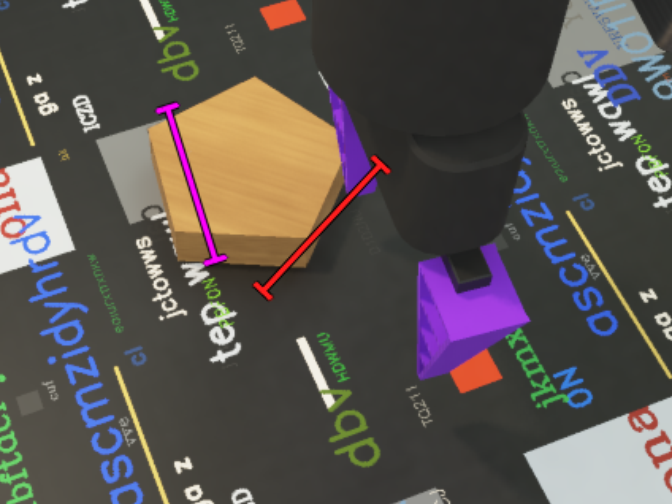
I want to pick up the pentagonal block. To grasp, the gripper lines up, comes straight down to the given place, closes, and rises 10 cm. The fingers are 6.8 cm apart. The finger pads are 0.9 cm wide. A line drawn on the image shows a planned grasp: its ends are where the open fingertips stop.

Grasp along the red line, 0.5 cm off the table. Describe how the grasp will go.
It slips out as the fingers close.
